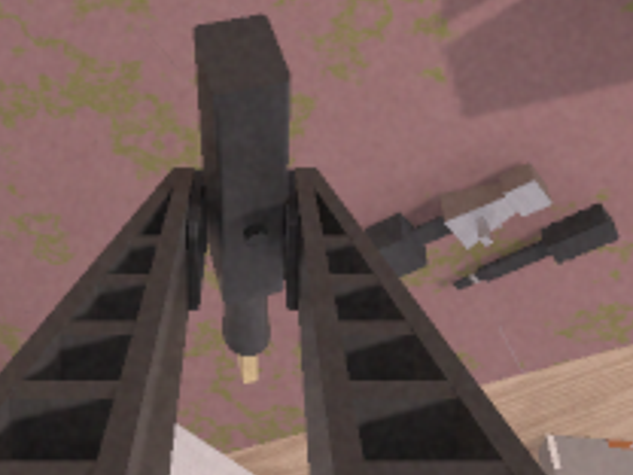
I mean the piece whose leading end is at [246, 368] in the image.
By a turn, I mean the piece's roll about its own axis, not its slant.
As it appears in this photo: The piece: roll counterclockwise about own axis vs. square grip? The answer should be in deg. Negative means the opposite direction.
15

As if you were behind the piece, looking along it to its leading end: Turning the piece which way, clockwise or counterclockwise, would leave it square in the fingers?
Clockwise

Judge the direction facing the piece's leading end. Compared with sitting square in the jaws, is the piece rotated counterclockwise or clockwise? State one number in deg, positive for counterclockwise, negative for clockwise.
-15
